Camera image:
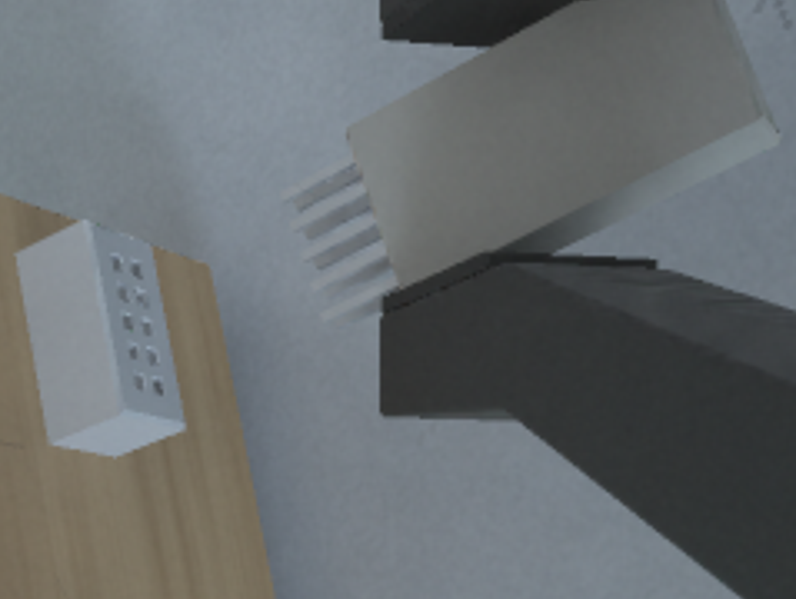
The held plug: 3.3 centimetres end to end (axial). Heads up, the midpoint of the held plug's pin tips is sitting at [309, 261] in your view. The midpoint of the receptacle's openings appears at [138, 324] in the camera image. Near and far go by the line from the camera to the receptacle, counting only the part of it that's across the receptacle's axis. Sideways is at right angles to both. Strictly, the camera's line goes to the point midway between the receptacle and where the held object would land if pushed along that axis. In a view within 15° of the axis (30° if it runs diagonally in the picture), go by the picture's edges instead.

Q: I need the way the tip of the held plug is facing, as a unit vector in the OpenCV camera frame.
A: [-0.80, 0.35, 0.49]
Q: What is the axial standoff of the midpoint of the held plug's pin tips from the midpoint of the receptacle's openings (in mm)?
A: 16.0
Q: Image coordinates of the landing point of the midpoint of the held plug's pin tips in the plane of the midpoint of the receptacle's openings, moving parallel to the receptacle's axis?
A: [144, 334]
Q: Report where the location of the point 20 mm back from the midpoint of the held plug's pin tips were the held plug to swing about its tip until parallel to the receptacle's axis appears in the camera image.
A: [550, 156]
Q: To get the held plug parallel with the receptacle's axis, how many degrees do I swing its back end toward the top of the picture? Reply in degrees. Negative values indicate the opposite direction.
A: -3
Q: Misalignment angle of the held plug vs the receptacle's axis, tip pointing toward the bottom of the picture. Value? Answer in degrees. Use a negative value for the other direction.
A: 3
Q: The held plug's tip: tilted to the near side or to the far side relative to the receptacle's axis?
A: Near side
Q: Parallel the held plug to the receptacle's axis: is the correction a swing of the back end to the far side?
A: No
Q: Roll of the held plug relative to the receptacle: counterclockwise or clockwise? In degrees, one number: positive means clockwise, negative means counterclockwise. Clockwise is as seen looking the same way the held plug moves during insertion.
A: -2
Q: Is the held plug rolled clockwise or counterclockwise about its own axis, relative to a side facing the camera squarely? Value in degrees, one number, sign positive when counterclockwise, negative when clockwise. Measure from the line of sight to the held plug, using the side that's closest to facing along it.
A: -22
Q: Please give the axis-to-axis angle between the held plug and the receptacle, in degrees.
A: 9
